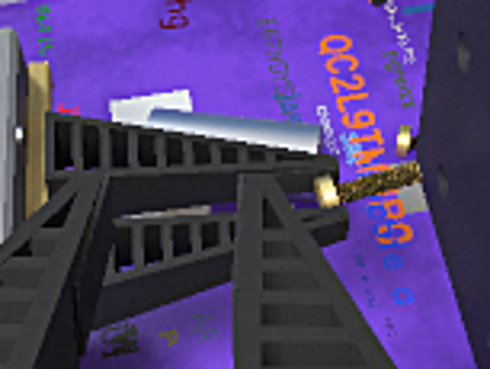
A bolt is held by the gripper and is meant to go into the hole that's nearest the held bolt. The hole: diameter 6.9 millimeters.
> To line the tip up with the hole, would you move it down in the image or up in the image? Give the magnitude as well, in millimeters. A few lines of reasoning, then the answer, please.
Tip at [418, 171], hole at [442, 183]
Gap along the axis ≈ 5.0 mm
Pushed straight in, it lands at [437, 169]
Its miss has a component of 14.6 px up in the image
Scale that way ≈ 3.98 px/mm
Offset = 14.6 / 3.98 = 3.7 mm
Final answer: down, 3.7 mm

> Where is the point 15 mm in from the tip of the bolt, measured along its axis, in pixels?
[361, 188]

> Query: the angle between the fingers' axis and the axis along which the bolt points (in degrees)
11°

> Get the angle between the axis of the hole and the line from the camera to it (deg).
77°

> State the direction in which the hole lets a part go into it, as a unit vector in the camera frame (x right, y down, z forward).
[0.99, -0.14, 0.06]

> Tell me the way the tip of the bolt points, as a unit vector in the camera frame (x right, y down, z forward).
[0.96, -0.28, 0.04]

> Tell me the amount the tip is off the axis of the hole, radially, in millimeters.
4.7 mm
